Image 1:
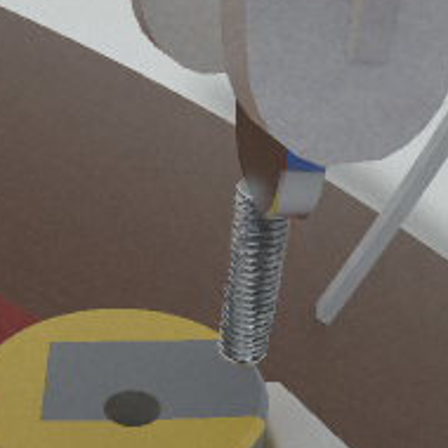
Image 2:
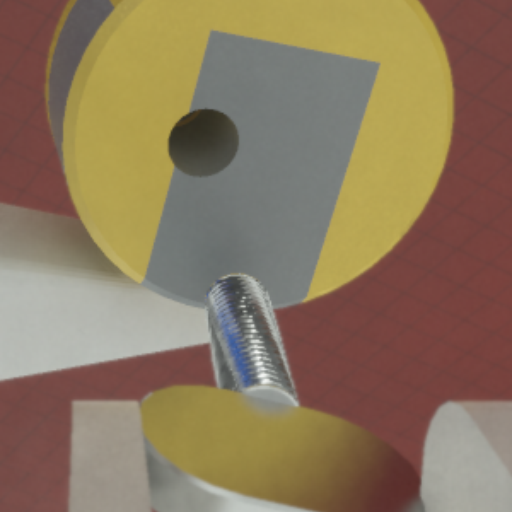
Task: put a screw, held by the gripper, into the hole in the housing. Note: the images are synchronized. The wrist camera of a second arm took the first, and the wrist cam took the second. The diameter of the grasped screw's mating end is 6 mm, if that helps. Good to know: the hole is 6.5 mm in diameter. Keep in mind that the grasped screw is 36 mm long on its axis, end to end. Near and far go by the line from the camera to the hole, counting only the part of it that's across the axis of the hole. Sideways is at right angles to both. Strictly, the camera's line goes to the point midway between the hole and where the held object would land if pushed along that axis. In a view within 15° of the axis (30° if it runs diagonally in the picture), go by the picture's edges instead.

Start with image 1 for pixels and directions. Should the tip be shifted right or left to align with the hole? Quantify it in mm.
Left, 12.0 mm

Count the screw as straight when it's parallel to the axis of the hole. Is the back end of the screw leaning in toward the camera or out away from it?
toward

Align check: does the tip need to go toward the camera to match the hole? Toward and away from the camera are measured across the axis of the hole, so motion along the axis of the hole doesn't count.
Yes

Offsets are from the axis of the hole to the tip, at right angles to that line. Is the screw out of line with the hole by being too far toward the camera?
No

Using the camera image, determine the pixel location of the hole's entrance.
(132, 408)

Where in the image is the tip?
(241, 349)

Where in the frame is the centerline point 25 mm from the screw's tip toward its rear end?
(270, 154)

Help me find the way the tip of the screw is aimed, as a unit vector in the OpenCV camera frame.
[0.01, 0.78, 0.62]

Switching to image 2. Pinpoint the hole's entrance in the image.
(203, 143)

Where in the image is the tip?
(236, 302)

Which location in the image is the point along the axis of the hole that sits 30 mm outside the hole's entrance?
(297, 293)

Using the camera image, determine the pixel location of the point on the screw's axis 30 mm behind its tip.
(277, 484)

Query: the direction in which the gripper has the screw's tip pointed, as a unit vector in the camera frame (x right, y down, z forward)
[0.03, -0.32, 0.95]

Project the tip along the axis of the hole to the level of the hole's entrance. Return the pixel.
(227, 284)

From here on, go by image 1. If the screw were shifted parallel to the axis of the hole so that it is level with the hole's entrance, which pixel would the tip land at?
(238, 374)
